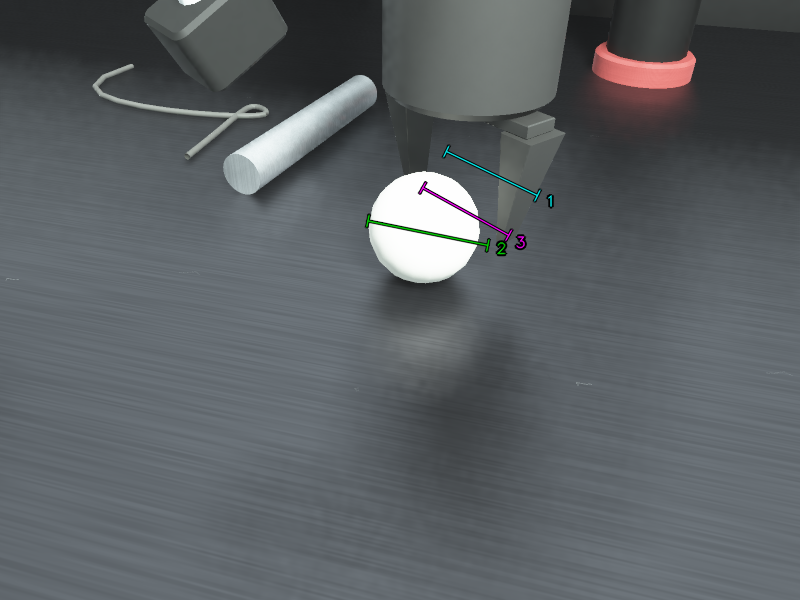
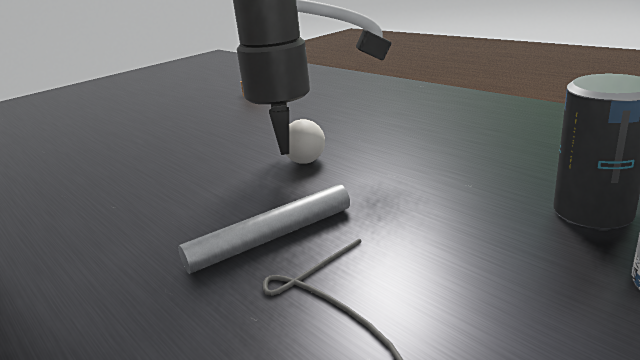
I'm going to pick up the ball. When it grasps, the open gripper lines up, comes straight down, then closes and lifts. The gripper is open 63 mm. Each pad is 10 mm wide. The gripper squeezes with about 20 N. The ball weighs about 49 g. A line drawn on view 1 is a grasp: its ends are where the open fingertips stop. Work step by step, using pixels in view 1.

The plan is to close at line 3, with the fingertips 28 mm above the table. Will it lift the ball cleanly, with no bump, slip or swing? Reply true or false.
Open fingertips: (422, 187) and (508, 235)
Way in: clear.
The fingers overlap it by 15 mm from their tips.
They only catch its edge, so the first finger pushes it aside.
Answer: false
